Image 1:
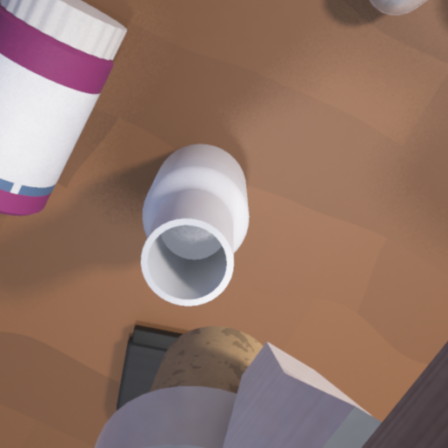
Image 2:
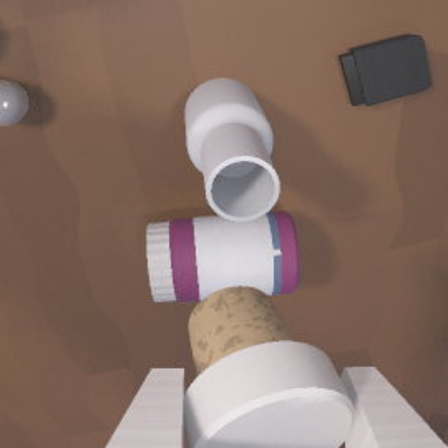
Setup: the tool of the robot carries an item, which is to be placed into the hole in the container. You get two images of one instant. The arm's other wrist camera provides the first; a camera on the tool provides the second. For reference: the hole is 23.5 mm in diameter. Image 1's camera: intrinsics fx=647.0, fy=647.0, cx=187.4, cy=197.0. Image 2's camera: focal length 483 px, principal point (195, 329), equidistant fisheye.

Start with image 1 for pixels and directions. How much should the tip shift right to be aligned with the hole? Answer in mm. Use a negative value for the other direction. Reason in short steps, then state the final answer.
Tip at (219, 375), hole at (187, 263)
Gap along the axis ≈ 74.9 mm
Pushed straight in, it lands at (223, 240)
Its miss has a component of 33.8 px right
Scale that way ≈ 3.43 px/mm
Offset = 33.8 / 3.43 = 9.9 mm
Answer: -9.9
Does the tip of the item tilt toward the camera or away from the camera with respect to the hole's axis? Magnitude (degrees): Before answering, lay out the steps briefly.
If it were straight, the item would be seen about 30° from end-on
It's seen about 38° from end-on
Its rear end leans 38 - 30 = 8° away from the camera, so its tip points toward the camera
Answer: toward, 8 degrees
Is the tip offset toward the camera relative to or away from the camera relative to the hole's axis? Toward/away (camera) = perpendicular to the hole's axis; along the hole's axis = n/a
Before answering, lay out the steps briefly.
Image 1: tip at (219, 375), hole at (187, 263)
Image 2: tip at (231, 320), hole at (243, 189)
Let g be the gap along the axis, d the offset away from image 1's camera, and s the offset to the right in image 1
s ≈ 9.9 mm
In image 1 it looks 18.6 mm out along the axis: 0.36 g + 0.93 d - 0.07 s = 18.6
In image 2 it looks 28.6 mm out along the axis: 0.48 g - 0.16 d - 0.86 s = 28.6
Solving: g = 74.6 mm, d = -8.1 mm
Answer: toward
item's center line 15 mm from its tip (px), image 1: (209, 435)
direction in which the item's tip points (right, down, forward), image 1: [0.15, -0.38, 0.91]
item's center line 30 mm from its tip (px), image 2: (269, 424)
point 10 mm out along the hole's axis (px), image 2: (246, 203)
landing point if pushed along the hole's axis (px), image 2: (211, 177)
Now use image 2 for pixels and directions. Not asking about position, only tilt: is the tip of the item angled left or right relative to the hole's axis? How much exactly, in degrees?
left, 9 degrees
